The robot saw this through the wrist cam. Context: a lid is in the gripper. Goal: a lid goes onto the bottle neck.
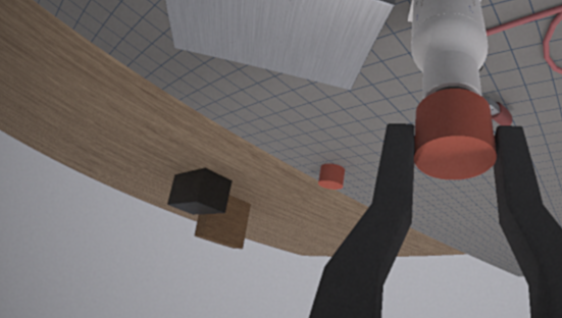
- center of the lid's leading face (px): [453, 113]
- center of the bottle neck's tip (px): [452, 102]
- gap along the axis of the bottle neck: 6 mm
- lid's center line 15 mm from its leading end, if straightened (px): [454, 149]
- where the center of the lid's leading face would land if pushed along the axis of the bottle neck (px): [452, 101]
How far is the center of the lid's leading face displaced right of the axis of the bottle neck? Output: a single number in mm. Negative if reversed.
0
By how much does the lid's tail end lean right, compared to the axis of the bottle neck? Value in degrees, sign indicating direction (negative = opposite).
0
